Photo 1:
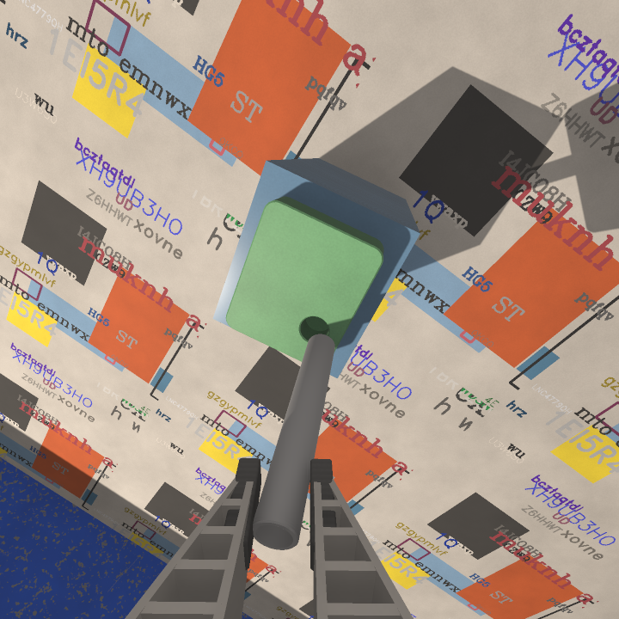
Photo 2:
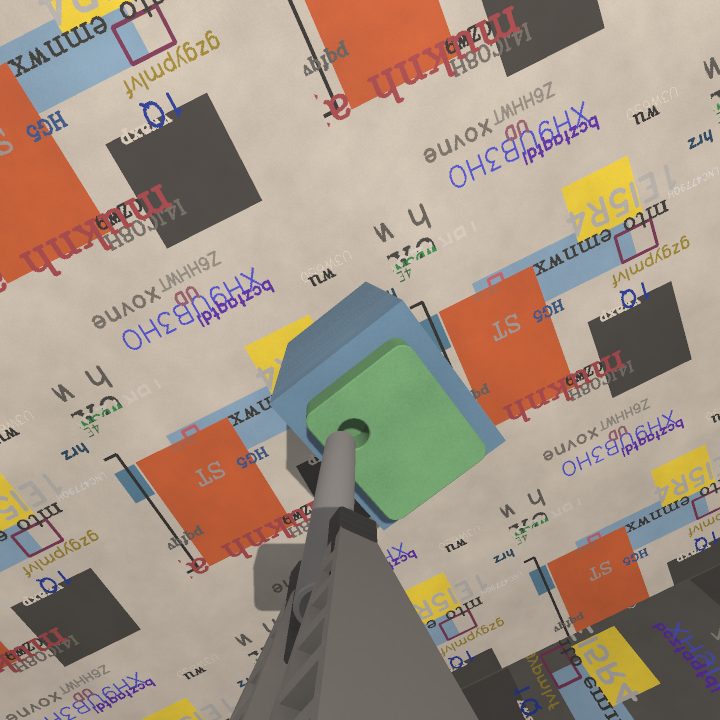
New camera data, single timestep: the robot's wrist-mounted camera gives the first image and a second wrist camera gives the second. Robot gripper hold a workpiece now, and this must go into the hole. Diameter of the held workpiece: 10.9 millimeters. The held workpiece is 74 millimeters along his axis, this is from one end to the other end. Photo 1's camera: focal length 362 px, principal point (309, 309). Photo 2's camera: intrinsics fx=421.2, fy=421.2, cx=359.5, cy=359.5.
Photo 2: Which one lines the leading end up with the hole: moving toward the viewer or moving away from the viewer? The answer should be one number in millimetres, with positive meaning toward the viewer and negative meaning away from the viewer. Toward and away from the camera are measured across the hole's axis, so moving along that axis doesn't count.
+0.7

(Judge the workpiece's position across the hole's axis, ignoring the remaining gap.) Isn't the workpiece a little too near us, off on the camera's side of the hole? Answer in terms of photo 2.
No

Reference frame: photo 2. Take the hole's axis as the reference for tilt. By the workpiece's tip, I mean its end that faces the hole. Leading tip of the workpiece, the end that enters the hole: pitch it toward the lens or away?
Toward the lens

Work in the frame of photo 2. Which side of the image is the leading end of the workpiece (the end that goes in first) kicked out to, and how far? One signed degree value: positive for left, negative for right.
-6°

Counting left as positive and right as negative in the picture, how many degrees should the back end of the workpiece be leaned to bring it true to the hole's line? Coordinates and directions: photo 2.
-6°

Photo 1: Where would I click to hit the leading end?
(321, 345)

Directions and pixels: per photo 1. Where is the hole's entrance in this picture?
(314, 330)

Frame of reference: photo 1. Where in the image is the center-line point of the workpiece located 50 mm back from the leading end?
(295, 449)

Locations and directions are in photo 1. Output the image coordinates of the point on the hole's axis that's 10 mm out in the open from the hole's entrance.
(309, 341)

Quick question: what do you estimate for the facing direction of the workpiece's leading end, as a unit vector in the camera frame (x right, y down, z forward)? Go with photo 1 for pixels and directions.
[0.17, -0.48, 0.86]

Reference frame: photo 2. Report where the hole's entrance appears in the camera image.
(353, 434)

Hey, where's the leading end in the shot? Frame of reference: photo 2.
(340, 445)

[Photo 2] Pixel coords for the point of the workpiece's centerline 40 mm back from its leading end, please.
(333, 507)

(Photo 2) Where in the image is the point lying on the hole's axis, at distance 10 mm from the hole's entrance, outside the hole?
(356, 446)

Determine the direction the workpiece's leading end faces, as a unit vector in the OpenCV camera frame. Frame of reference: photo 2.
[0.00, -0.21, 0.98]

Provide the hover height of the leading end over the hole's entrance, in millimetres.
5.4 mm

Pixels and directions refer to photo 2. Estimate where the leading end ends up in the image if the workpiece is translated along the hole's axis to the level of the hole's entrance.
(339, 438)

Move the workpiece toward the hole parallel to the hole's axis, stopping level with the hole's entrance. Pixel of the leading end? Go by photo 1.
(323, 339)

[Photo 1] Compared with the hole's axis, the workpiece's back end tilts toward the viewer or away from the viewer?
away

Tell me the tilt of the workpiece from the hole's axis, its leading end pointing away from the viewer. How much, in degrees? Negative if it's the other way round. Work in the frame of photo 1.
-5
